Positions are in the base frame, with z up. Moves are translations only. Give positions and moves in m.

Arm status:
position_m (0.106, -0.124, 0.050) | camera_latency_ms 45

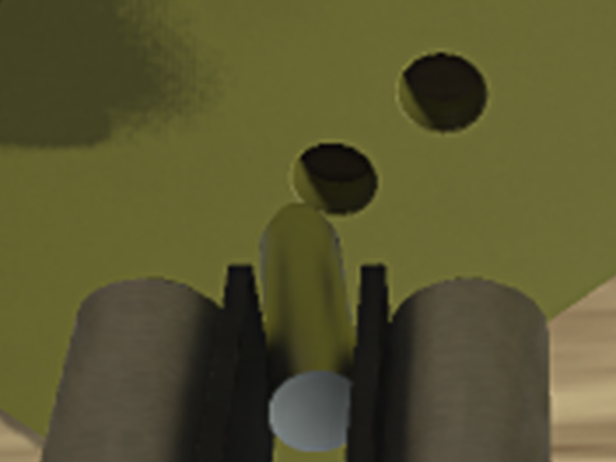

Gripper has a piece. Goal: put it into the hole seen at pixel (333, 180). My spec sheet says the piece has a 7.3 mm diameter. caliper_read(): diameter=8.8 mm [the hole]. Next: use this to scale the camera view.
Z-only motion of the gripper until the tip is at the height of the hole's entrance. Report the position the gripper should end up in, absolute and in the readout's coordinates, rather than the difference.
(0.106, -0.124, 0.034)
